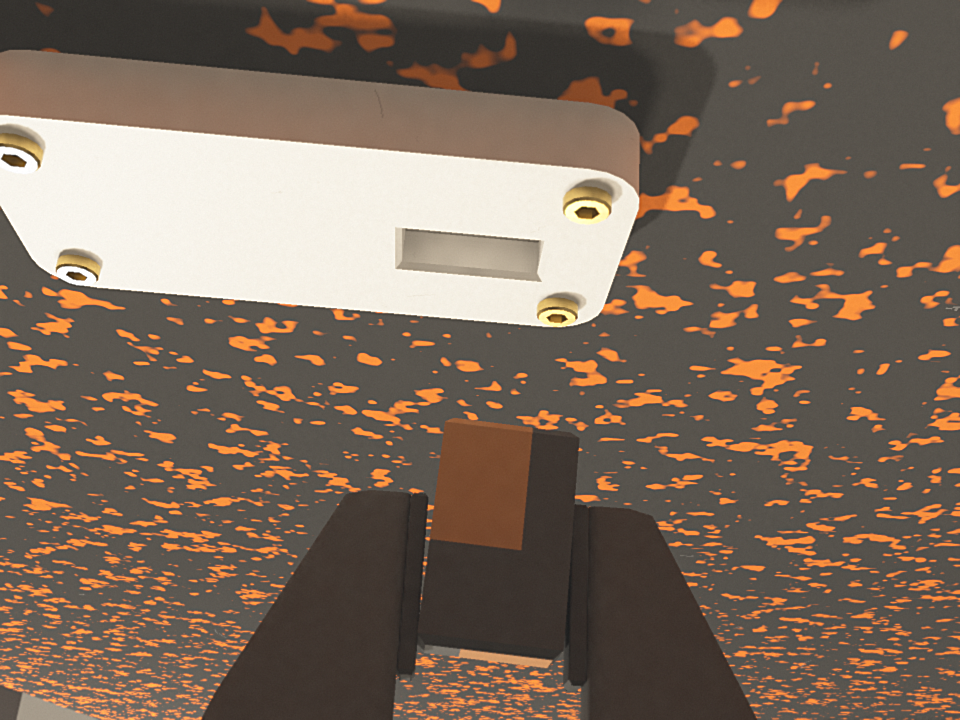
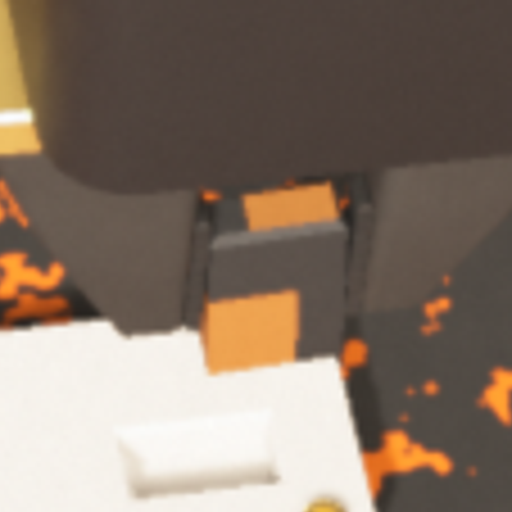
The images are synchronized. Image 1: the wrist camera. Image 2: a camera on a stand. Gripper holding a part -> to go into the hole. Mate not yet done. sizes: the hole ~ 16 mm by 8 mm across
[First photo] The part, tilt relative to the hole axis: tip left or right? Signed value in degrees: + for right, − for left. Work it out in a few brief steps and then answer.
Tip at x=510, y=432
20 mm back along its center line: x=491, y=617
If it were straight, that would be at x=499, y=617
The difference has a component of 8.6 px left
At about 9.95 px/mm, that's 8.6 / 9.95 = 0.9 mm
Its rear end leans asin(0.9 / 20) = 3° that way, so its tip points right
So: +3
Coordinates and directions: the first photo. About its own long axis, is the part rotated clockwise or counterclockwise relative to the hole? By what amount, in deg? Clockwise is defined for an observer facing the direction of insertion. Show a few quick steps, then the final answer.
Across its tip, its midline runs from x=453, y=425 to x=567, y=439
Matched to the hole, that would run from x=453, y=425 to x=567, y=439
So it's rolled about 0°
So: 0°
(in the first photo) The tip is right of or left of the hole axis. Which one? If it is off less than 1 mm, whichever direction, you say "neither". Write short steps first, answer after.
Tip at x=510, y=432, hole at x=471, y=255
Gap along the axis ≈ 20.6 mm
Pushed straight in, it lands at x=519, y=266
Its miss has a component of 49.5 px right
Scale that way ≈ 8.68 px/mm
Offset = 49.5 / 8.68 = 5.7 mm
So: Right
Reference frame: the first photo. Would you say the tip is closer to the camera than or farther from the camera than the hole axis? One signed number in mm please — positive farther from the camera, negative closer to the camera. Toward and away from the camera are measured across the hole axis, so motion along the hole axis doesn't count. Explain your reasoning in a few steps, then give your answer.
The first photo: tip at x=510, y=432, hole at x=471, y=255
The second photo: tip at x=268, y=347, hole at x=201, y=455
Let g be the gap along the axis, d the offset away from the first photo's camera, and s the offset to the right in the first photo
s ≈ 5.7 mm
In the first photo it looks 18.6 mm out along the axis: 0.86 g + 0.5 d - 0.01 s = 18.6
In the second photo it looks 11.8 mm out along the axis: 0.57 g - 0.78 d + 0.24 s = 11.8
Solving: g = 20.7 mm, d = 1.7 mm
So: +1.7
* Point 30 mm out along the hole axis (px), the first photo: x=451, y=507
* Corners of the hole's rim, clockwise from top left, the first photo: x=401, y=231, x=544, y=244, x=536, y=278, x=401, y=266
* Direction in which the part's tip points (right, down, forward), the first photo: [0.11, -0.90, 0.42]
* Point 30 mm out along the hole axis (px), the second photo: x=216, y=287
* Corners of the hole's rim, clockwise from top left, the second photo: x=121, y=433, x=267, y=416, x=281, y=477, x=134, y=495
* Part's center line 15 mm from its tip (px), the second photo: x=271, y=261
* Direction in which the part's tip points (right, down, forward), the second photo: [-0.01, 0.70, 0.71]
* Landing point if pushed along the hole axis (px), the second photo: x=257, y=461
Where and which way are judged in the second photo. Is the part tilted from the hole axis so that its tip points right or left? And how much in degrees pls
2° right
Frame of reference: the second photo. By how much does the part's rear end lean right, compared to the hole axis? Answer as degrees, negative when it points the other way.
-2
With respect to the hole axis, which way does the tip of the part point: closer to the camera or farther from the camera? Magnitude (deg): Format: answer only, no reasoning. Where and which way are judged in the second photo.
1° farther
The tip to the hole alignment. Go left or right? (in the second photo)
Left
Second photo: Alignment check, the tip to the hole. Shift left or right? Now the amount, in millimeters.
6.0 mm left
